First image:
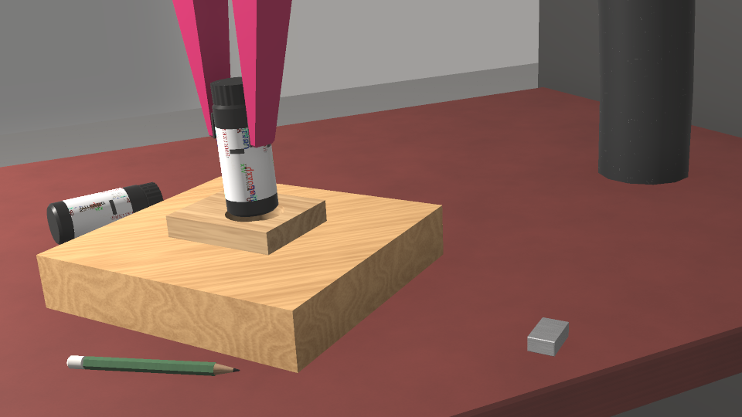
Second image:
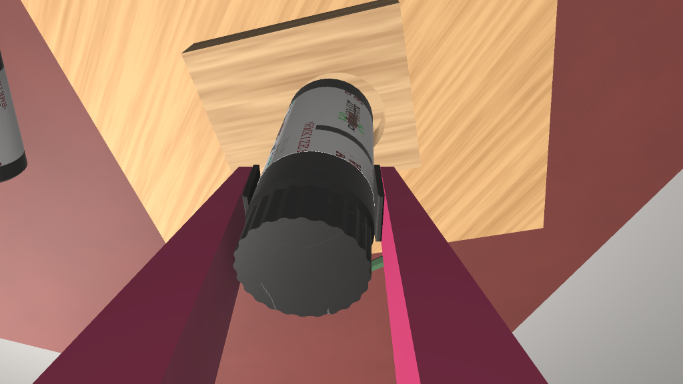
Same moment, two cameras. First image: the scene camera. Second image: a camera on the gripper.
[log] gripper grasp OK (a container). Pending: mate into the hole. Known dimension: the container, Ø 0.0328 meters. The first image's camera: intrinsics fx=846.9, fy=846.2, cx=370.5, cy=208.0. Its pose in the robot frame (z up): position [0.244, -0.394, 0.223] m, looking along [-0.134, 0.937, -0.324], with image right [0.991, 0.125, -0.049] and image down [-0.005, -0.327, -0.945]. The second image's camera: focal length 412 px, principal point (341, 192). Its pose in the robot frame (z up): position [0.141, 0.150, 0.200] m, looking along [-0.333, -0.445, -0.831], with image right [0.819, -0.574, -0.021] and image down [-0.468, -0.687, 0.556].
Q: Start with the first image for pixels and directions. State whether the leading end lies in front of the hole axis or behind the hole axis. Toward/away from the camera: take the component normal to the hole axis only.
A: behind
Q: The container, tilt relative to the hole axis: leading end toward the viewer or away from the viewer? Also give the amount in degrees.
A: 1 degree toward
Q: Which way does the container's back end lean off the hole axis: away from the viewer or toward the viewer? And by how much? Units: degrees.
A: 1 degree away
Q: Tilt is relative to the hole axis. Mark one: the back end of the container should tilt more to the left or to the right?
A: right
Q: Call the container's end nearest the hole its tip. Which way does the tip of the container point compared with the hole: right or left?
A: Right
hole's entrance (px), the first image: (254, 211)
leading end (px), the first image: (253, 209)
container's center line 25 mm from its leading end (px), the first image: (248, 171)
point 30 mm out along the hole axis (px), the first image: (250, 166)
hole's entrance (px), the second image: (337, 120)
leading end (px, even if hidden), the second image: (330, 117)
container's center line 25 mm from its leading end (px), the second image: (325, 148)
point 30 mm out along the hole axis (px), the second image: (335, 157)
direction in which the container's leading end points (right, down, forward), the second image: [0.06, -0.57, 0.82]
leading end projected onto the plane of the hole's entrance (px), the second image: (330, 117)
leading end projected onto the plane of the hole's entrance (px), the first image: (253, 210)
